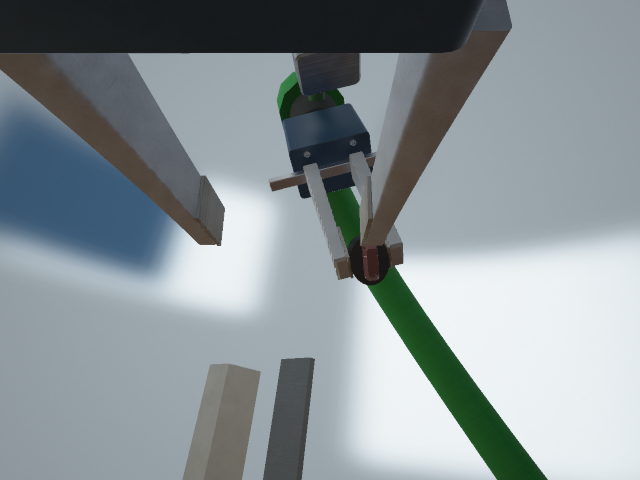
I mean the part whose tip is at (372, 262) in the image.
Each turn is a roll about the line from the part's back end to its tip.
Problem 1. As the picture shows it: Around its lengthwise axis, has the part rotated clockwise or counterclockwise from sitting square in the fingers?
Clockwise
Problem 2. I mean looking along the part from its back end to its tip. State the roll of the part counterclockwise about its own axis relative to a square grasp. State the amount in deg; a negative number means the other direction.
9
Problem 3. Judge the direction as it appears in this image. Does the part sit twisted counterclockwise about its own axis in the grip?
No
